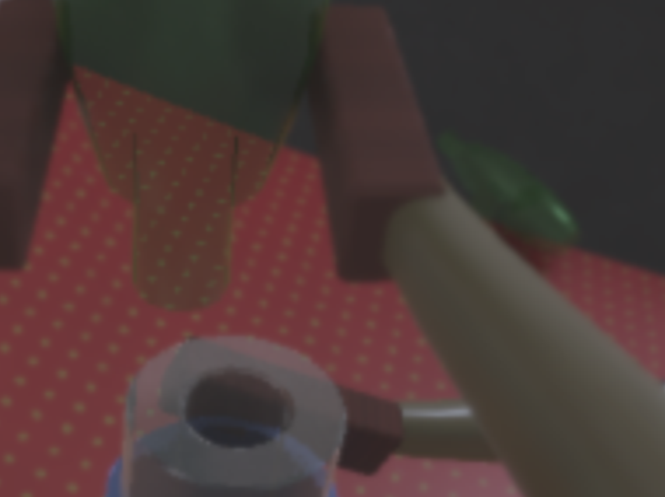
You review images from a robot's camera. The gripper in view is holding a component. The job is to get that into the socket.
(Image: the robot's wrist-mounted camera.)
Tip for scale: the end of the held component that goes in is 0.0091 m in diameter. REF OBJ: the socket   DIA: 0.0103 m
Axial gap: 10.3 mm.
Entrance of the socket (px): [236, 406]
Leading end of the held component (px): [180, 282]
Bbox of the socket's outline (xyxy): [183, 369, 289, 445]
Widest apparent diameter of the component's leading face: 90 px
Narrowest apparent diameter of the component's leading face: 57 px
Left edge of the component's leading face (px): [136, 278]
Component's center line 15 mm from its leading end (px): [185, 154]
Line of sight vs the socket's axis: 43°
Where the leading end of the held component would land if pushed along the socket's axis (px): [174, 357]
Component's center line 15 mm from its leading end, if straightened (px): [192, 154]
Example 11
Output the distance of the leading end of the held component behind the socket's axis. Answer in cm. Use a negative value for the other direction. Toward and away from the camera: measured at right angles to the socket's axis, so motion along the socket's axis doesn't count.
0.60
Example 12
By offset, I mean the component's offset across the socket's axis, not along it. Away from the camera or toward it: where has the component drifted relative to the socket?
Away from it
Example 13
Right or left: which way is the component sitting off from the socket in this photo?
left
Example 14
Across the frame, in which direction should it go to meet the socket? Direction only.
right
